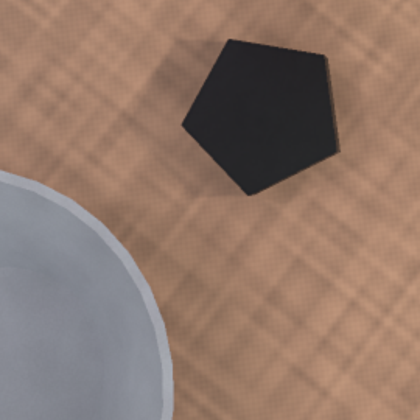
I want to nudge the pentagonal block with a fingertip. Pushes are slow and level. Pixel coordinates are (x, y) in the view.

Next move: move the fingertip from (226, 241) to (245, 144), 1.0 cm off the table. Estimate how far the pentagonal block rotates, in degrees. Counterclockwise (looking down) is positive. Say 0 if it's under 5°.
0
